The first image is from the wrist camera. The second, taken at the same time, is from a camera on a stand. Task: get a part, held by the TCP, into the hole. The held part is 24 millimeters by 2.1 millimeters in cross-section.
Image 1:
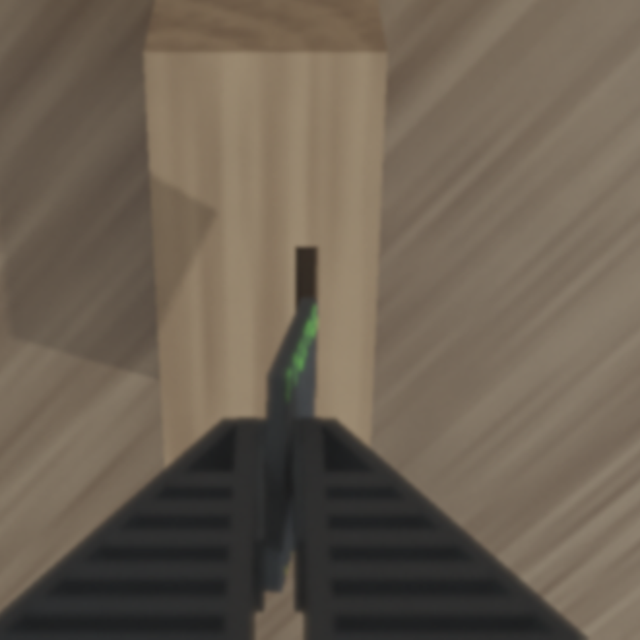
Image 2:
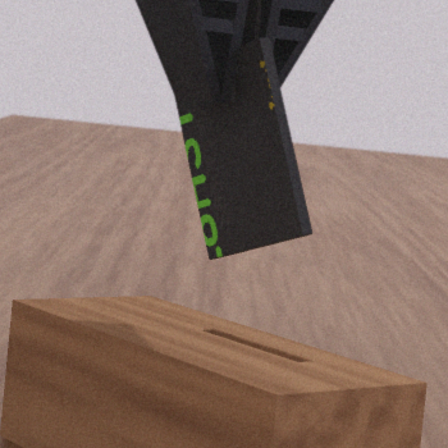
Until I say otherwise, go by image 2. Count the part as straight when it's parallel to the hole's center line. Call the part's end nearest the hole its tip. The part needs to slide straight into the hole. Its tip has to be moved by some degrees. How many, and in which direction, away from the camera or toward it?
9 degrees, away from the camera.

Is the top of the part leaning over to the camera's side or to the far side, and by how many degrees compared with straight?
To the far side, 9 degrees.

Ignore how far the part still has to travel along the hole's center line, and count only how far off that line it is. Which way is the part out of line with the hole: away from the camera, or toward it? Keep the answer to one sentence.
It is out of line away from the camera.

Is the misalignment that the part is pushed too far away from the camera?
Yes

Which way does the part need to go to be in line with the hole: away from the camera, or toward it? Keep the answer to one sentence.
It needs to go toward the camera.

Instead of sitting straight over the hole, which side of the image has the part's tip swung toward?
Right

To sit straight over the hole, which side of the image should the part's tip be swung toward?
Left

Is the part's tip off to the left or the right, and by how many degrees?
The right, 18°

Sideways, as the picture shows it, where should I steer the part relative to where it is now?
Further right
